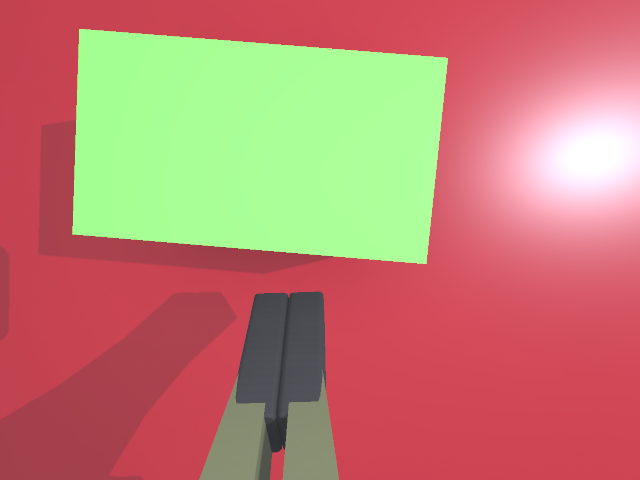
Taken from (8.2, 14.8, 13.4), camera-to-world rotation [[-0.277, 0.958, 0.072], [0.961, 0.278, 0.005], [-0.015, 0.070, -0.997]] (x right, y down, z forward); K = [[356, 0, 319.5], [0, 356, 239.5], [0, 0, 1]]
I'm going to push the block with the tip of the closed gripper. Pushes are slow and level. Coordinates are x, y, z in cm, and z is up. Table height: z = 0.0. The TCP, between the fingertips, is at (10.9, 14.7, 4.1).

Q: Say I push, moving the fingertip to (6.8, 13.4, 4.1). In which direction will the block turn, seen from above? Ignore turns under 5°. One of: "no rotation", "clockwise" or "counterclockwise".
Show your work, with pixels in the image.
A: The push goes from (290, 310) to (288, 143).
In the image, it goes mostly up.
The center of mass is at (272, 164). Projected to the push's height, it's at (264, 157).
The push's line passes right of the center of mass.
Pushing up, right of the center of mass, turns it counterclockwise.
Answer: counterclockwise

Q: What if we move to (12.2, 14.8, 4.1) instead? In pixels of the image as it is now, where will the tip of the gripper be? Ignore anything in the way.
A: (284, 355)

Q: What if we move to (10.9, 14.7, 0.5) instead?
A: (300, 284)

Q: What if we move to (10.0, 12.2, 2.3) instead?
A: (227, 245)
